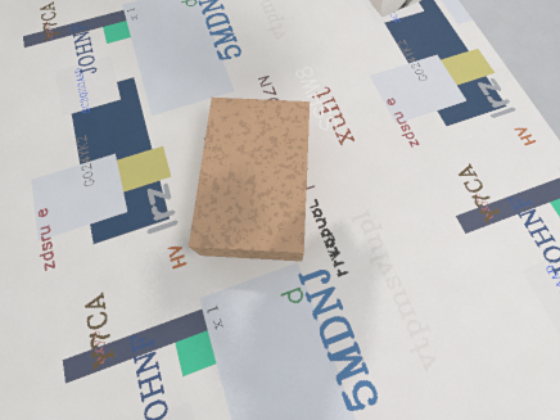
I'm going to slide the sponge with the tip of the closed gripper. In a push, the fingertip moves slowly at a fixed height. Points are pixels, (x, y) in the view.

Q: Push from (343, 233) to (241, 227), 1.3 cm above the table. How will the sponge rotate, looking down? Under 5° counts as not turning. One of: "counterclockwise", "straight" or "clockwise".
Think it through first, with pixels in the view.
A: In the view, it goes mostly left.
The center of mass is at (255, 177).
The push's line passes below the center of mass.
Pushing left, below the center of mass, turns it clockwise.
Answer: clockwise
